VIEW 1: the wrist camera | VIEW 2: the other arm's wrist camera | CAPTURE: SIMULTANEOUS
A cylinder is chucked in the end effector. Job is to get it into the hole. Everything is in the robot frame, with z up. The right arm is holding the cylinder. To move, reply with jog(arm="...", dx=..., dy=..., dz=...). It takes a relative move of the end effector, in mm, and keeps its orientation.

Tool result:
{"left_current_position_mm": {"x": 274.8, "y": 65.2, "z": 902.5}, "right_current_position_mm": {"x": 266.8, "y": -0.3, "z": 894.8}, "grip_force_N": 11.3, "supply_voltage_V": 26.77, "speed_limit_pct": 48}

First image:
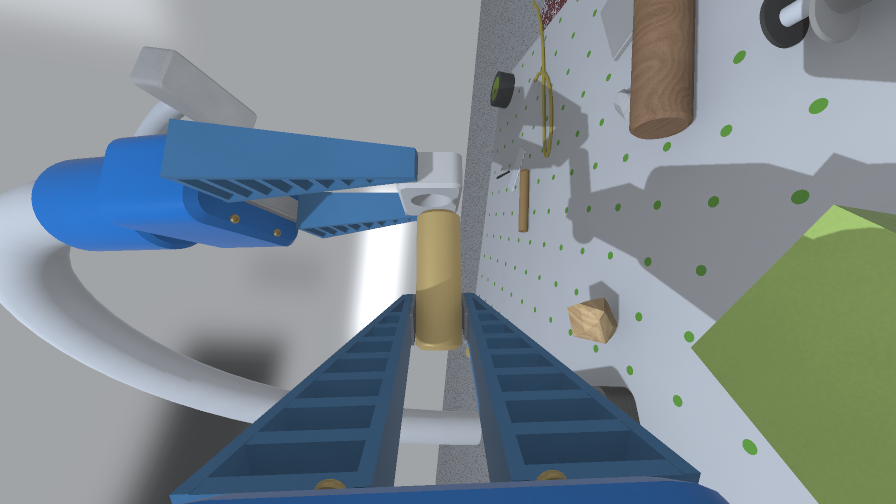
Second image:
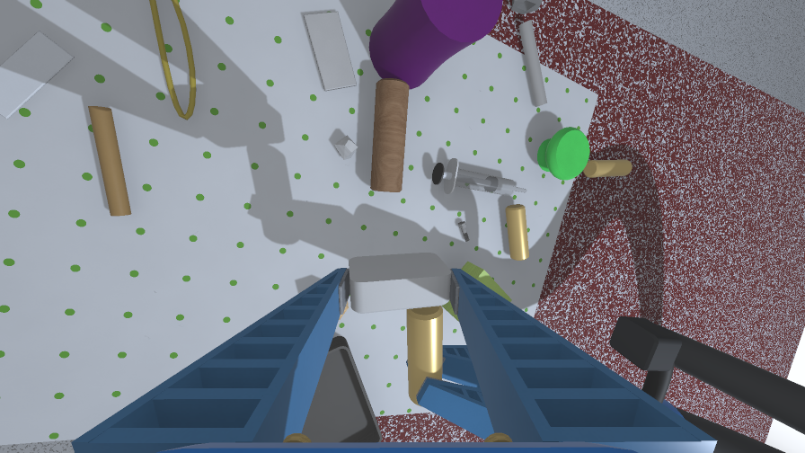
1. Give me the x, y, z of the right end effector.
{"x": 266.8, "y": -0.3, "z": 894.8}
